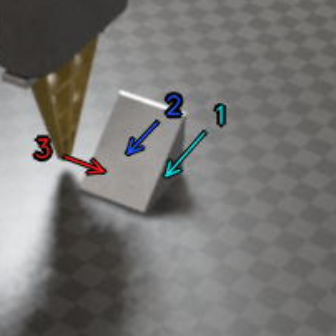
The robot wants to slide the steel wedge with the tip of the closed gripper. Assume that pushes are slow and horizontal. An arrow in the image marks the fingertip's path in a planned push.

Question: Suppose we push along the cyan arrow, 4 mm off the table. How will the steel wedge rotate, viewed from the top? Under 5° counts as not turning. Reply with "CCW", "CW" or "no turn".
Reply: CW
